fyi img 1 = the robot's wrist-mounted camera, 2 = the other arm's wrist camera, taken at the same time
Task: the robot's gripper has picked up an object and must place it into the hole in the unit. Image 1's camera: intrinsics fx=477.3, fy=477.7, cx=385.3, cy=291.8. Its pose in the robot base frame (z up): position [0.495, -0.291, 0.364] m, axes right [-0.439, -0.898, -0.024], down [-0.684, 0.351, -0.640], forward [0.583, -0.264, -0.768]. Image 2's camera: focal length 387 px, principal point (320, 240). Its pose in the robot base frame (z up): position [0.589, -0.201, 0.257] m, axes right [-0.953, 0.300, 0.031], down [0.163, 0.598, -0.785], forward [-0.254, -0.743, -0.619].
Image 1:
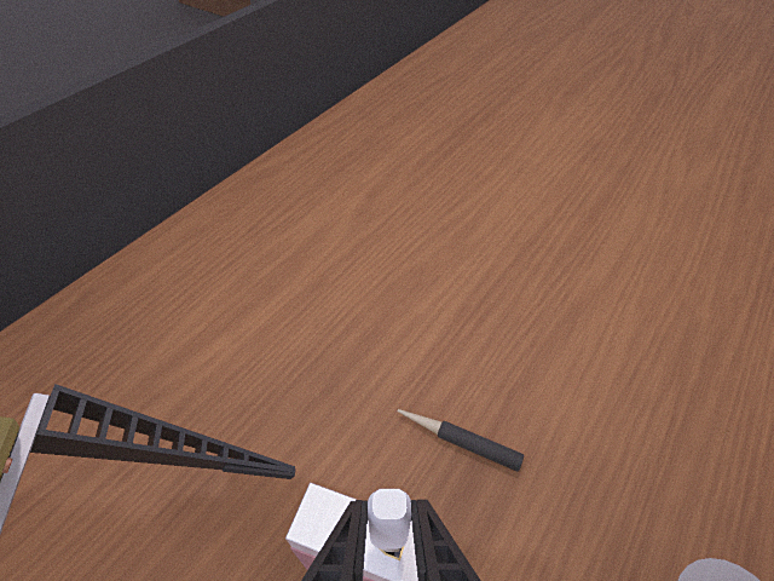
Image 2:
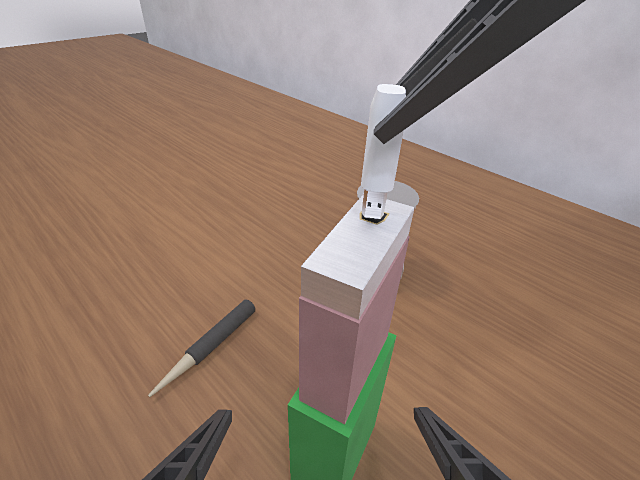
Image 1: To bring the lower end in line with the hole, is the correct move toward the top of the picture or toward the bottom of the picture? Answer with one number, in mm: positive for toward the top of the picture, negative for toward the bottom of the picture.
-0.3
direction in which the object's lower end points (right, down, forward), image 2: [-0.05, 0.80, 0.60]
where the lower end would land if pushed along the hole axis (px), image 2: (371, 217)
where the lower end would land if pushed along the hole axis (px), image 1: (388, 540)
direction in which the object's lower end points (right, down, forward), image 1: [0.00, 0.63, 0.78]
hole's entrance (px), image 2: (372, 215)
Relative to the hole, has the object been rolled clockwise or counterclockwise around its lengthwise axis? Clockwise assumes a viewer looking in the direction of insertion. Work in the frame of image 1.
counterclockwise
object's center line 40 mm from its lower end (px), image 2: (389, 101)
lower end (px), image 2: (372, 213)
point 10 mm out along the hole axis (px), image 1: (391, 534)
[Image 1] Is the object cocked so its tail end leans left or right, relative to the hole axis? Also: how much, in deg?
right, 1°
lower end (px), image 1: (388, 539)
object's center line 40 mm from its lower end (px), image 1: (389, 507)
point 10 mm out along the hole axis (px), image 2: (376, 192)
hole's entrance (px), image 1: (392, 541)
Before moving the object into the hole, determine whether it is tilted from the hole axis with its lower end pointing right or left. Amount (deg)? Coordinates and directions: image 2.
left, 1°
